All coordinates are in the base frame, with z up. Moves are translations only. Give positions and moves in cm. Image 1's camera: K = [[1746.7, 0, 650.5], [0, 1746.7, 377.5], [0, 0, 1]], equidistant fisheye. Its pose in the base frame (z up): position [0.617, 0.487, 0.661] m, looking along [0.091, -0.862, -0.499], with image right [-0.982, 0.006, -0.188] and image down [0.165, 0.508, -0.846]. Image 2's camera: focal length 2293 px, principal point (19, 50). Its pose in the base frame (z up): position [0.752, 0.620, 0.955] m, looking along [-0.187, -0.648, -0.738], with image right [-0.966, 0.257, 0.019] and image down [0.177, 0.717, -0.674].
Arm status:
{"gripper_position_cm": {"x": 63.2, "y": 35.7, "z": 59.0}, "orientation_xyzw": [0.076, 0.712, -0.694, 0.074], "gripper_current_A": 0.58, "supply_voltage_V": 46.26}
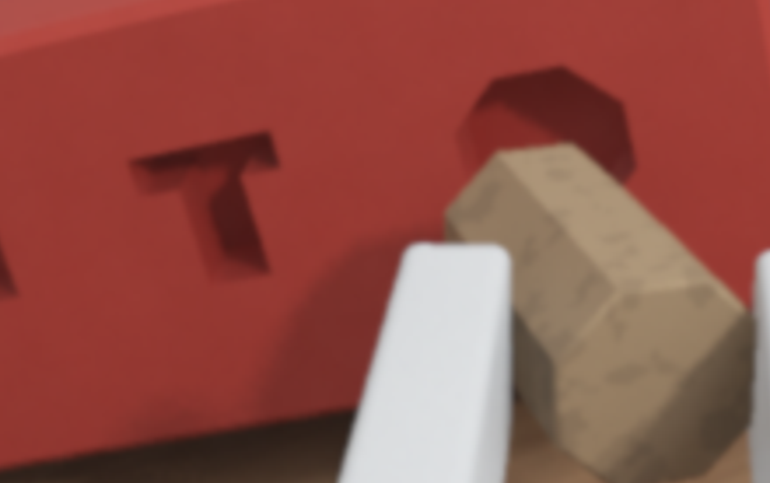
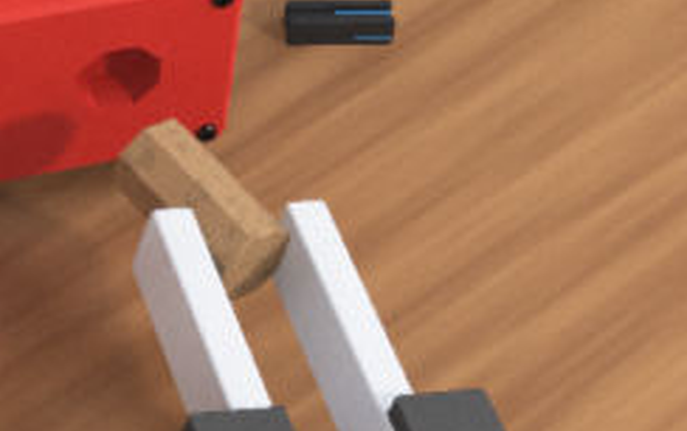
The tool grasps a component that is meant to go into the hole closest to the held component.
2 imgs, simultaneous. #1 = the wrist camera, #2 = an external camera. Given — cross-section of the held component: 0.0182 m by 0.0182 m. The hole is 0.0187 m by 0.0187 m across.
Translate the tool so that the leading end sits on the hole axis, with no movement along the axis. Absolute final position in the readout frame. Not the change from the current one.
{"x": 63.2, "y": 35.7, "z": 59.0}
